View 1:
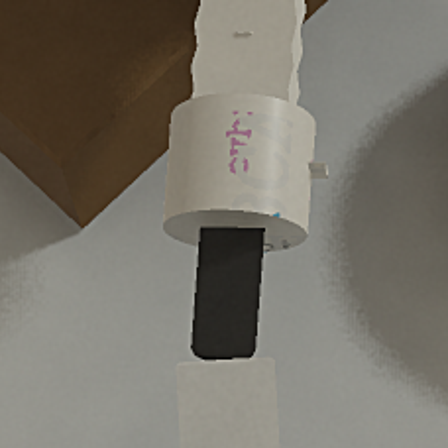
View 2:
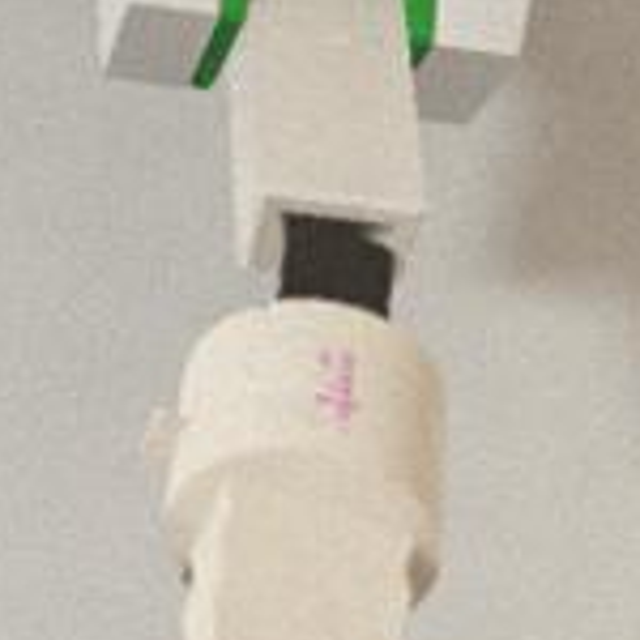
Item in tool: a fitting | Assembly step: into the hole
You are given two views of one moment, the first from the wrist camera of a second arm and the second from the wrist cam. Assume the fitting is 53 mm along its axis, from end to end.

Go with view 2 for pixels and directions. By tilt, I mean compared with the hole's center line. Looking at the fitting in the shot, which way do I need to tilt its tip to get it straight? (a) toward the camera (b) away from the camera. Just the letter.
a
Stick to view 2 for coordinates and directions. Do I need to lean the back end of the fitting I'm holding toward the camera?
No.
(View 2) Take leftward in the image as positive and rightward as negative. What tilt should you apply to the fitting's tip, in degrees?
7°
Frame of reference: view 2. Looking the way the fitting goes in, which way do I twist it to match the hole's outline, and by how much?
Counterclockwise, 9°
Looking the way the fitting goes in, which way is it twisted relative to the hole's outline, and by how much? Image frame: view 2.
Clockwise, 9°
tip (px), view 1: (225, 360)
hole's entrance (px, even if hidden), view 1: (225, 365)
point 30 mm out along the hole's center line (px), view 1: (207, 50)
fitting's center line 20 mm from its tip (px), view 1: (241, 147)
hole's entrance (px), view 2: (331, 240)
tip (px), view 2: (332, 246)
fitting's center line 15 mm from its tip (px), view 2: (312, 441)
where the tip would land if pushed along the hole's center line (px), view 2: (331, 240)
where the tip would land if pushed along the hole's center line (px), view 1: (225, 365)
